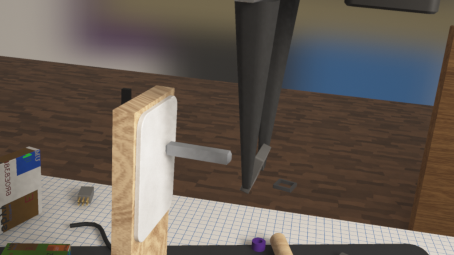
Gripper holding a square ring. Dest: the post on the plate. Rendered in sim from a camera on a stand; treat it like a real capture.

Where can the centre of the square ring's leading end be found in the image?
[251, 166]
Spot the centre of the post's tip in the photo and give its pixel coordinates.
[231, 158]
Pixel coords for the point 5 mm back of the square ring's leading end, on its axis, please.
[258, 169]
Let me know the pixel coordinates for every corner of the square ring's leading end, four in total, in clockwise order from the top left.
[263, 142], [248, 174], [239, 190], [255, 156]
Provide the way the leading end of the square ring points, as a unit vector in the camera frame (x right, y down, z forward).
[-0.89, -0.44, 0.12]
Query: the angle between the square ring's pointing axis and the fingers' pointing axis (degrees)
108°
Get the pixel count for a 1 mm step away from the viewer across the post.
0.3
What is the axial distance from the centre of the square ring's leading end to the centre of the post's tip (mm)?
14.9 mm
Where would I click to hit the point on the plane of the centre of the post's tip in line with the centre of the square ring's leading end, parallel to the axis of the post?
[230, 162]
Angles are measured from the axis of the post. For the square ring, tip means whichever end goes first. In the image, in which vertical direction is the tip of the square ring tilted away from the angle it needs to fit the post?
Up
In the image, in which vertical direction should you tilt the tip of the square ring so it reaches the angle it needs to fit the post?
Down
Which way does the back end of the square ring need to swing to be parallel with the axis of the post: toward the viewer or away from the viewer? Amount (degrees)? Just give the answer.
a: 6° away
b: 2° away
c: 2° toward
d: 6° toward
d
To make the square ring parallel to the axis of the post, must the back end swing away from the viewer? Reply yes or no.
no
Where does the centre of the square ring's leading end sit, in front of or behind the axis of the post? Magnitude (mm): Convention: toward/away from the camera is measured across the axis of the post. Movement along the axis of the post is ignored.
Unclear from this view: probably between 5.0 mm in front and 11.0 mm behind. A closer look or another angle would help.
